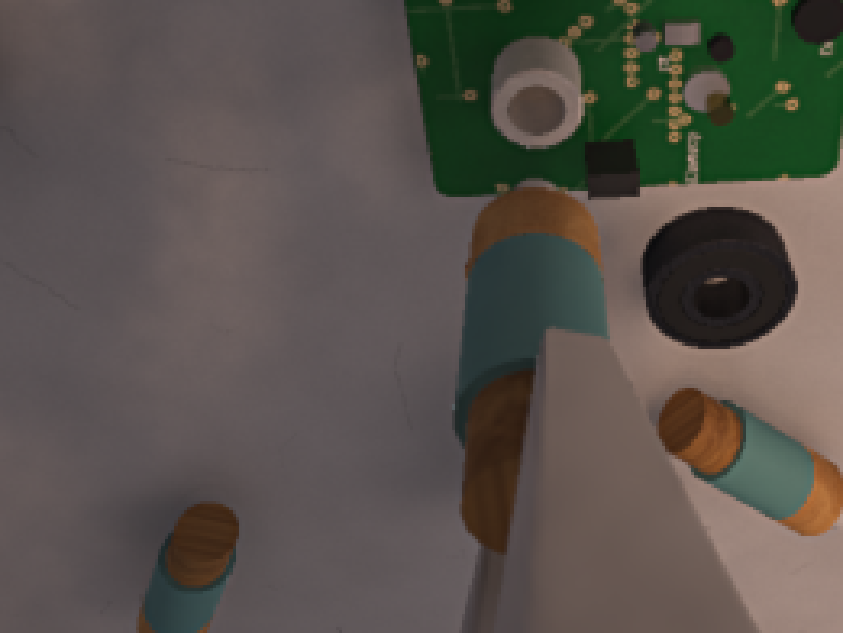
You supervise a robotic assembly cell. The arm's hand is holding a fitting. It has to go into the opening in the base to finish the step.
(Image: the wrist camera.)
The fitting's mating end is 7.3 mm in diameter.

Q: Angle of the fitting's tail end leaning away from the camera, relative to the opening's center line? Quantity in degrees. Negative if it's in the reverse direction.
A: -6

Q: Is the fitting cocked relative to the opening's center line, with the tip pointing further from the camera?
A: Yes

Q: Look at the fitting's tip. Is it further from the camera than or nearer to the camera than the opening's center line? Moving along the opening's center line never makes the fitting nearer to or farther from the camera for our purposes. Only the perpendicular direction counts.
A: Further

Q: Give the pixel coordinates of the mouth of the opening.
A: [536, 111]

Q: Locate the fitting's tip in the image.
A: [534, 200]

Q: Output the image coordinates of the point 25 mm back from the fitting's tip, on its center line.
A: [535, 329]

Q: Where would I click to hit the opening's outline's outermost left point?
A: [507, 110]

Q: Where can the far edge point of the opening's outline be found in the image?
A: [536, 135]

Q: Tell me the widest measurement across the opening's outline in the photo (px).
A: 59 px

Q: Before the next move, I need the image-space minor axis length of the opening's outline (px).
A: 49 px

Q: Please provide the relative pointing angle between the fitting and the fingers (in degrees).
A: 6 degrees

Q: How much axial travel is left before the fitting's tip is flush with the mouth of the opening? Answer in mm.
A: 11.4 mm

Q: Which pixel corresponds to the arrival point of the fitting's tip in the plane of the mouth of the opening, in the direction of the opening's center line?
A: [535, 150]

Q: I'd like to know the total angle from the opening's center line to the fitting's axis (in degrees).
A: 6 degrees
